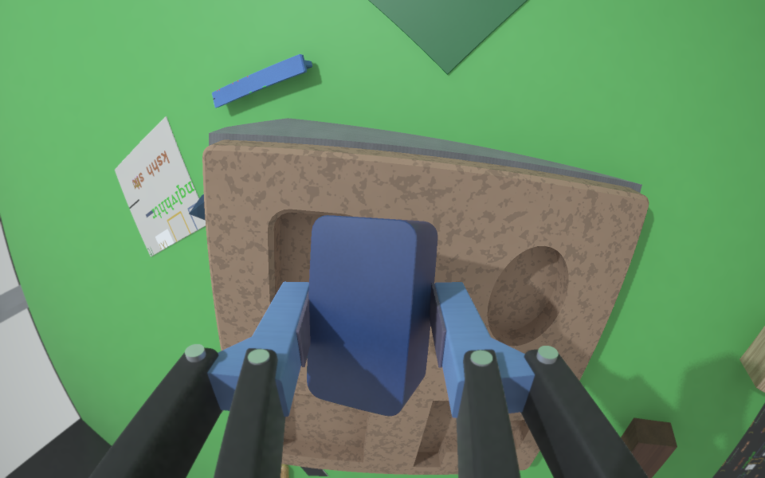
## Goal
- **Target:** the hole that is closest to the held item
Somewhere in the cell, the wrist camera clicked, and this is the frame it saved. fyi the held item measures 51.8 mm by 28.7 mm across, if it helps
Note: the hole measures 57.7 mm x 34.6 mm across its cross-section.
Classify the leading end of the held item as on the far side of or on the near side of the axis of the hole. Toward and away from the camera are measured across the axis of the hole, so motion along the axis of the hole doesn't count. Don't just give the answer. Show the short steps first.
Leading end at [387, 301], hole at [314, 283]
Gap along the axis ≈ 31.3 mm
Pushed straight in, it lands at [386, 257]
Its miss has a component of 36.1 px to the near side
Scale that way ≈ 2.23 px/mm
Offset = 36.1 / 2.23 = 16.2 mm
Answer: near side
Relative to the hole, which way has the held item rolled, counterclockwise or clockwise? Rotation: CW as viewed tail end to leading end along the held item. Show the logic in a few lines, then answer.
Across its leading end, its midline runs from [382, 377] to [393, 219]
Matched to the hole, that would run from [375, 375] to [401, 220]
So it's rolled about 6° counterclockwise
Answer: counterclockwise
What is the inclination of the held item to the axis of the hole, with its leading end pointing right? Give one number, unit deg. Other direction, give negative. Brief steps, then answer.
Leading end at [387, 301]
20 mm back along its center line: [362, 315]
If it were straight, that would be at [389, 341]
The difference has a component of 30.1 px left
At about 3.73 px/mm, that's 30.1 / 3.73 = 8.1 mm
Its tail end leans asin(8.1 / 20) = 24° that way, so its leading end points right
Answer: 24
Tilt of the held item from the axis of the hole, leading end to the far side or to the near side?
far side
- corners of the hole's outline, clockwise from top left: [272, 212], [363, 220], [352, 343], [276, 334]
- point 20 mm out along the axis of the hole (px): [306, 311]
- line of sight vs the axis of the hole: 31°
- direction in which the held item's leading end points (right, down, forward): [0.35, -0.02, 0.94]
